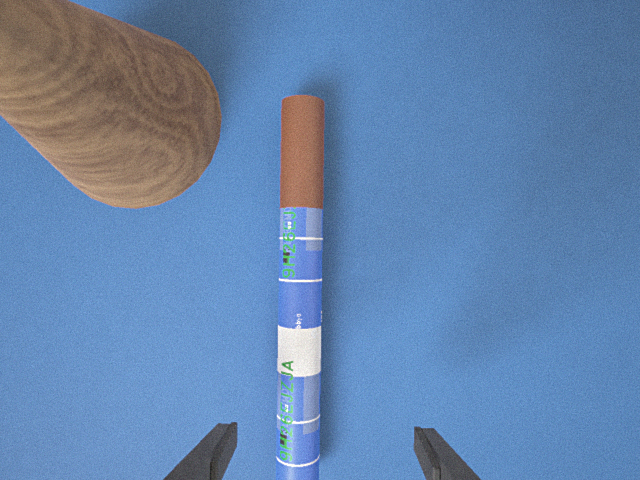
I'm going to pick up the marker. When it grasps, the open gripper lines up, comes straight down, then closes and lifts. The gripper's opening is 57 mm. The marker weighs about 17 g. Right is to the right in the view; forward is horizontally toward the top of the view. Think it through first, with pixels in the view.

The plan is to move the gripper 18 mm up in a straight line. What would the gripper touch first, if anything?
Path of the gripper's tip: [325, 435] to [324, 466]
Height above the table: 28 mm to 46 mm
Nothing is in the way.
Answer: Nothing
